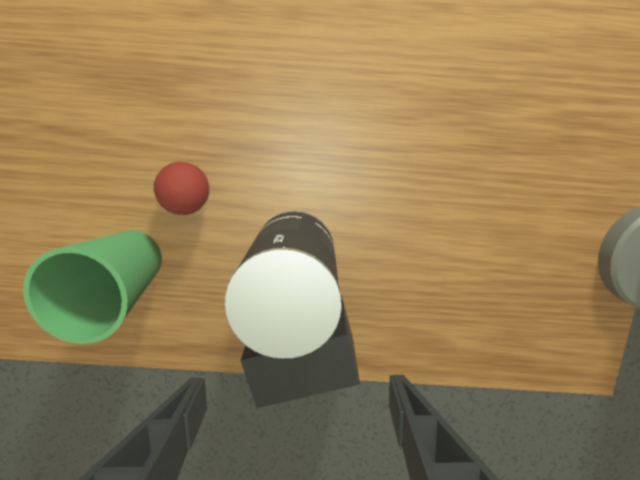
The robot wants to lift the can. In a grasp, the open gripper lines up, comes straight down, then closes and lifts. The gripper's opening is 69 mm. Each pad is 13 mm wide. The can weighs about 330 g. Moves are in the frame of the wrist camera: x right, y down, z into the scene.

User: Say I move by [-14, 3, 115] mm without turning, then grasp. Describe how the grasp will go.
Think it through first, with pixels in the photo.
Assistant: Open fingertips: [231, 334] and [339, 333]
Their height above the table: 97 mm
Way in: clear.
The fingers overlap it by 25 mm from their tips.
They meet a corner or a slope.
That's too steep for friction to hold.
Answer: It slips out as the fingers close.
